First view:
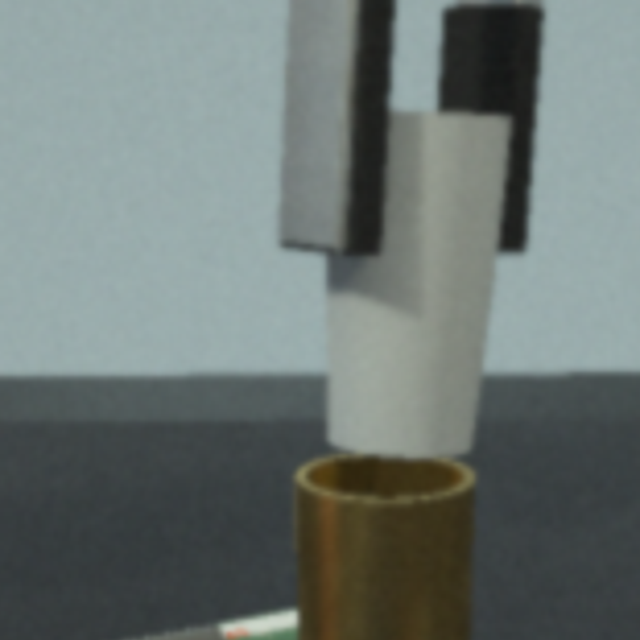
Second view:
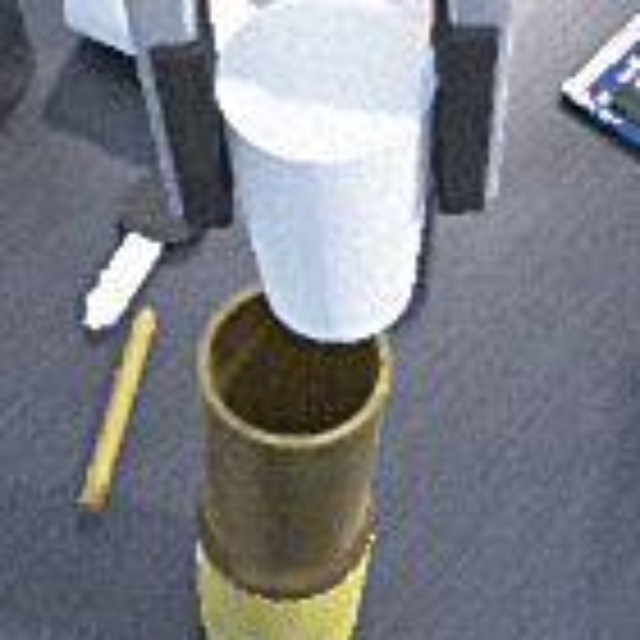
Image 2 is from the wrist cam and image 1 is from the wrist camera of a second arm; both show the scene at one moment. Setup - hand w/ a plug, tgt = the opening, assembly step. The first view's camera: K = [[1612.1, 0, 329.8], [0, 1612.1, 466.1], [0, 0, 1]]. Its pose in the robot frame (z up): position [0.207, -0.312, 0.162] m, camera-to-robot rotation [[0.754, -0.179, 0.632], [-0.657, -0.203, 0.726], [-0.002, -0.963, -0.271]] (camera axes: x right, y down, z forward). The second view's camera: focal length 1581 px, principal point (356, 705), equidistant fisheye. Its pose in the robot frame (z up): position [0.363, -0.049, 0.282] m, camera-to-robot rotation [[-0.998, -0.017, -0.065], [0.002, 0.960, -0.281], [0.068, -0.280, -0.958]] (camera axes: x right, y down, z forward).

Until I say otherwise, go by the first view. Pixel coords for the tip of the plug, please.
(399, 443)
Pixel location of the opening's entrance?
(385, 475)
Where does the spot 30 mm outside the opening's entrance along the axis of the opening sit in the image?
(386, 265)
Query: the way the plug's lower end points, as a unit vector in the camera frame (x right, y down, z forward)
[-0.05, 0.98, 0.20]
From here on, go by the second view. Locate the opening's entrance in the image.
(294, 360)
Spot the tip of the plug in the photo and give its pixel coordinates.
(338, 277)
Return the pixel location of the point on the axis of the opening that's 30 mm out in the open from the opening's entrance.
(303, 236)
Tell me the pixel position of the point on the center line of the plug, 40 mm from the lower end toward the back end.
(327, 93)
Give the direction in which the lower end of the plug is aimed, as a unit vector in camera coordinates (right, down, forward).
[0.02, 0.26, 0.97]
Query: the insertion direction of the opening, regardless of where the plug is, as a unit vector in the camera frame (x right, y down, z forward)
[-0.07, 0.28, 0.96]
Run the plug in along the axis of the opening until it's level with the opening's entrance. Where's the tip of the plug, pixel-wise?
(335, 305)
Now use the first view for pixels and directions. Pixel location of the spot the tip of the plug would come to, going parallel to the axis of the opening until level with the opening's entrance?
(399, 495)
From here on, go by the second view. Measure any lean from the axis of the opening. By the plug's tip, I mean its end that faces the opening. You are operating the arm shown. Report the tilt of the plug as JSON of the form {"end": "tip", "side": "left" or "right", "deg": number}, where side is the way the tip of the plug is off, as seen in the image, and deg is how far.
{"end": "tip", "side": "right", "deg": 5}
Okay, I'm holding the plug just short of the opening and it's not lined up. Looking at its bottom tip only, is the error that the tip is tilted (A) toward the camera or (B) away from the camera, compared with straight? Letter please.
B
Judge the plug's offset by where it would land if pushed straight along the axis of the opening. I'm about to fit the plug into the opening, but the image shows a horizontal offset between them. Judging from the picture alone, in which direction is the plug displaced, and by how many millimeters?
Right, 4.8 mm.
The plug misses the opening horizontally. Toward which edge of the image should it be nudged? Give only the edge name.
left
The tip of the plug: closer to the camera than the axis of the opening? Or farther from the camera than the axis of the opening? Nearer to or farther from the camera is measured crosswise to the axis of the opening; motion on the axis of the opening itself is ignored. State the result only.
Farther
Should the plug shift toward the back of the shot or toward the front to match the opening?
Toward the front
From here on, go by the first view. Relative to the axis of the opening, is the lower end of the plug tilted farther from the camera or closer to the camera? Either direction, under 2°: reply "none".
Closer
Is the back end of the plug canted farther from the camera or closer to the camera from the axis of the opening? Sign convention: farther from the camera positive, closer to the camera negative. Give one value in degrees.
4
